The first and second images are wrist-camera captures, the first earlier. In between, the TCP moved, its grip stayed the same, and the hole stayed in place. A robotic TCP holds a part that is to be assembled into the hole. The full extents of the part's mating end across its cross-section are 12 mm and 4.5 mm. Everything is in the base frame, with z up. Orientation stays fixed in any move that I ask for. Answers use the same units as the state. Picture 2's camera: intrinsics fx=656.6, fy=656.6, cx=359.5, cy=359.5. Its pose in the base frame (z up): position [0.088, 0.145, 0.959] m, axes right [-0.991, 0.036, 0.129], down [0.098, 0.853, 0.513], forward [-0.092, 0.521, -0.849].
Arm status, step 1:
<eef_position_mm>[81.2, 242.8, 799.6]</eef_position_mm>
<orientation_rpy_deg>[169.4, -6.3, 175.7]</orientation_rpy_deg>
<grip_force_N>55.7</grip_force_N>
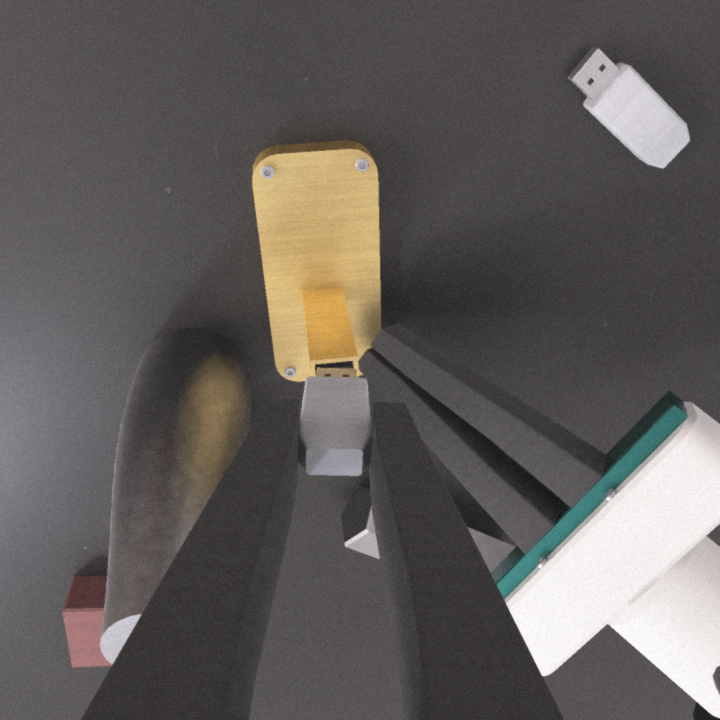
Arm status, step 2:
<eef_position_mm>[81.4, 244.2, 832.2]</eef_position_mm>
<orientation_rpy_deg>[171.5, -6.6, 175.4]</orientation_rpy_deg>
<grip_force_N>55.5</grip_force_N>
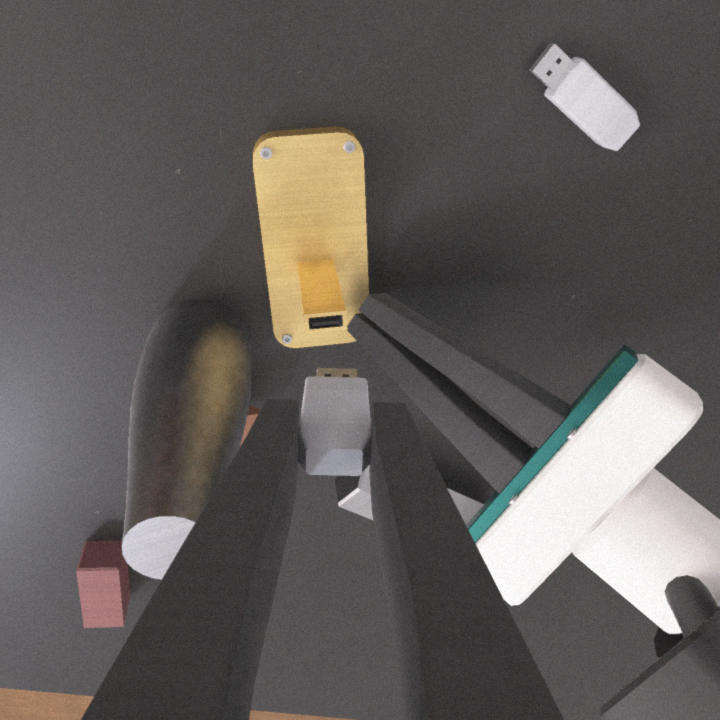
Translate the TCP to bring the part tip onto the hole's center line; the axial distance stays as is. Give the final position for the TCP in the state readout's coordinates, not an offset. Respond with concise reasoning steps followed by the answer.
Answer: Now at [81.4, 244.2, 832.2]
Move by [0.0, 3.7, 0.0]
x: 81.4 + 0.0 = 81.4
y: 244.2 + 3.7 = 247.9
z: 832.2 + 0.0 = 832.2
So: [81.4, 247.9, 832.2]
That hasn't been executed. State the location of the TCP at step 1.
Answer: [81.2, 242.8, 799.6]
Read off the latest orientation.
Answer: [171.5, -6.6, 175.4]
